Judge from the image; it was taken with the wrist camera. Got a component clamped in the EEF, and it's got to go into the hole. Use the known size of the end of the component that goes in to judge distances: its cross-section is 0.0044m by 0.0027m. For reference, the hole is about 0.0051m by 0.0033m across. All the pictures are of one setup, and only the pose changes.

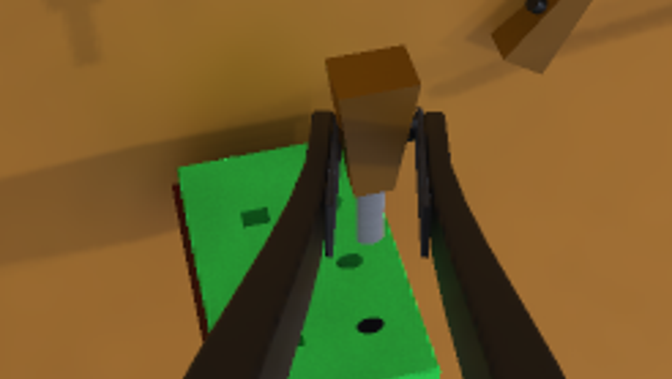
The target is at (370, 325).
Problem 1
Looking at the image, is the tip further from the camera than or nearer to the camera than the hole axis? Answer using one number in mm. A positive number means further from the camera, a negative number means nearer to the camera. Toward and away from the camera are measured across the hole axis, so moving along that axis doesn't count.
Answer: 0.0

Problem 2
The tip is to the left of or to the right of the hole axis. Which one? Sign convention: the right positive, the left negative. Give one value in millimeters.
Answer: -0.2

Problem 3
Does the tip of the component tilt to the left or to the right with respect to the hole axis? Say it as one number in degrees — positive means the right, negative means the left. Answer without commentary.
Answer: 0
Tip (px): (369, 237)

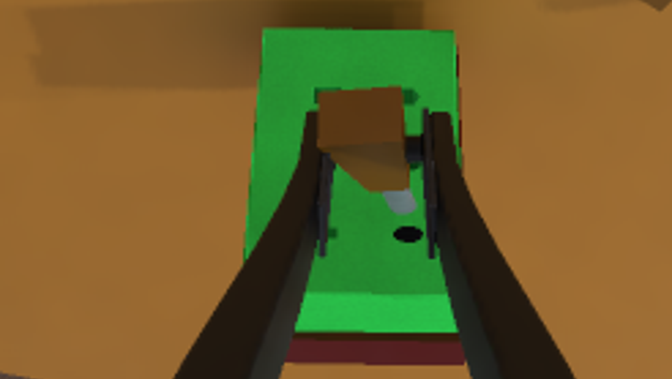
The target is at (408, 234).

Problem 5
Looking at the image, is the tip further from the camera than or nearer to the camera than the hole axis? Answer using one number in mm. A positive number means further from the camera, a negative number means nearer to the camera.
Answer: -0.6

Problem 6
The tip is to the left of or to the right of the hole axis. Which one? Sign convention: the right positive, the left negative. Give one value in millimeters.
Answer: -1.0

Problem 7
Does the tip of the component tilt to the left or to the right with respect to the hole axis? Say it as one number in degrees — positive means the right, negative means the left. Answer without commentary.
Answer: 10
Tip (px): (403, 206)

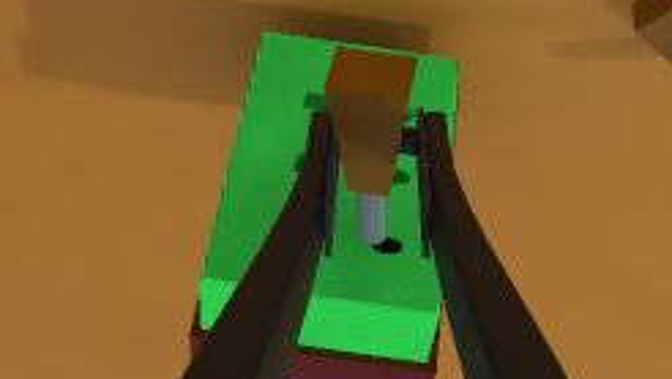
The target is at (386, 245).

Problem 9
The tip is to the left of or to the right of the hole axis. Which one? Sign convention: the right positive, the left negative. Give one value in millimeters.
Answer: -2.7

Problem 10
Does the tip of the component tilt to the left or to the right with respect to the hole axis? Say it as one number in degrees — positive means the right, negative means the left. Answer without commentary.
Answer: 5
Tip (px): (370, 237)

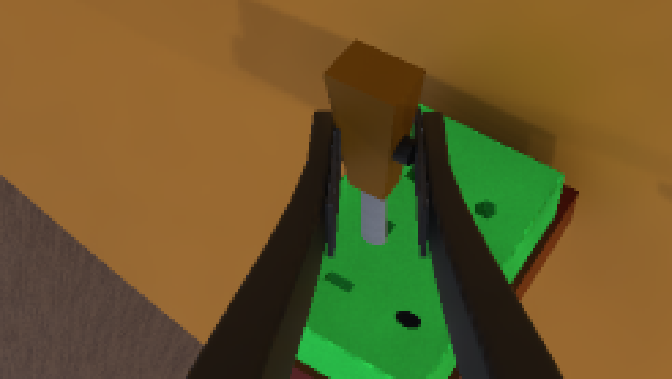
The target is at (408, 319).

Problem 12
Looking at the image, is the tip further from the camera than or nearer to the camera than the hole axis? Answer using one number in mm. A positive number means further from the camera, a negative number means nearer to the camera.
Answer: -1.8

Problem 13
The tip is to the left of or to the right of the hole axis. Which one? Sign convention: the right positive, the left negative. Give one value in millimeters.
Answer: -6.5

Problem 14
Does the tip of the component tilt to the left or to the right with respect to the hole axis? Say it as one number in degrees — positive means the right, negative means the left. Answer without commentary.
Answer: 1
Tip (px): (373, 237)

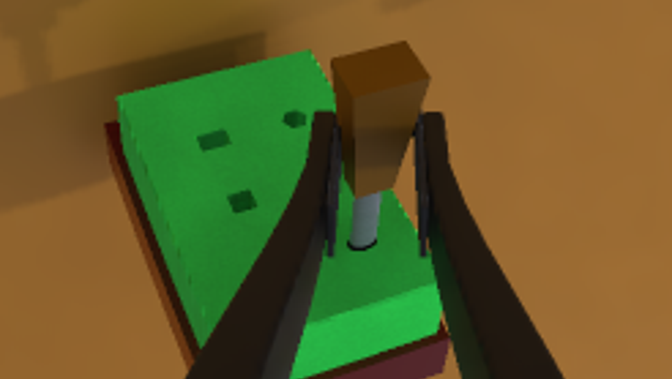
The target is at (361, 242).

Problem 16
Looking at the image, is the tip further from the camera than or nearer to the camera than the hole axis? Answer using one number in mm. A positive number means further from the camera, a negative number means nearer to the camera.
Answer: -0.1

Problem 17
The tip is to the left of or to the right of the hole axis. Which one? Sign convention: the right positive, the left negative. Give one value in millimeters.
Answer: 0.1

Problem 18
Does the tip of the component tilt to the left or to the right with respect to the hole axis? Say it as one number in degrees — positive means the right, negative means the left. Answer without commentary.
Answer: 0
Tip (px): (362, 239)

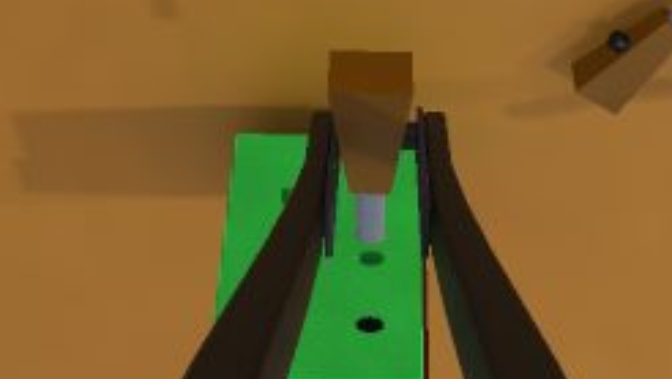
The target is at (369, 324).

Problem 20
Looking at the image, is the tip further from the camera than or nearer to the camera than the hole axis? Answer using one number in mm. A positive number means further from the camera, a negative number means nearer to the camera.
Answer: 0.0

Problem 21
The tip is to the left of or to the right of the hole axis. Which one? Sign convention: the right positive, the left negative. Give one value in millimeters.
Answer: 0.0

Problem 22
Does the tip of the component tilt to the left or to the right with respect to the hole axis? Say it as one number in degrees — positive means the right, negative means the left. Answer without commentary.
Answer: 0
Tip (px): (370, 237)

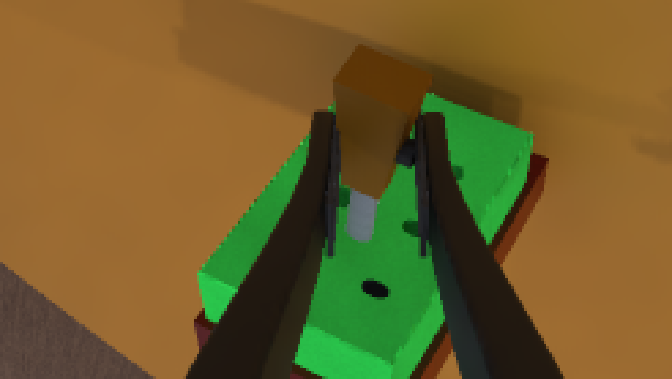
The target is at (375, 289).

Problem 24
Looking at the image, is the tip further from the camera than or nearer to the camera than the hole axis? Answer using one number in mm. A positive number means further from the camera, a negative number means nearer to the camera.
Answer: 2.2

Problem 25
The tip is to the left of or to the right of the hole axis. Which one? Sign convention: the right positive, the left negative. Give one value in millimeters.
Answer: -2.7

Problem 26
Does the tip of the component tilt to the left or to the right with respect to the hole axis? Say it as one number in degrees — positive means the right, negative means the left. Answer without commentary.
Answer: -5
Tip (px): (358, 233)

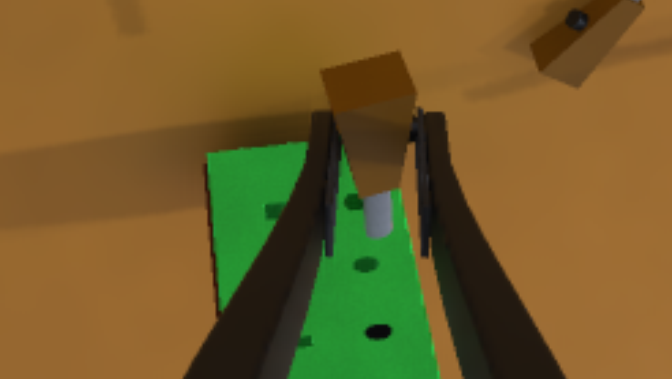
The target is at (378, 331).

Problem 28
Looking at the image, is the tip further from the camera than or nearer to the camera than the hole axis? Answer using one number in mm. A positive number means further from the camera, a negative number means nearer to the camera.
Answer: 2.5

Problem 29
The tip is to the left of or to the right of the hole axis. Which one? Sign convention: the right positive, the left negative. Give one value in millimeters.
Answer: -0.4

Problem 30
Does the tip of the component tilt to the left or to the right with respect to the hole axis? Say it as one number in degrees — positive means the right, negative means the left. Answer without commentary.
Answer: 3
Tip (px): (379, 231)
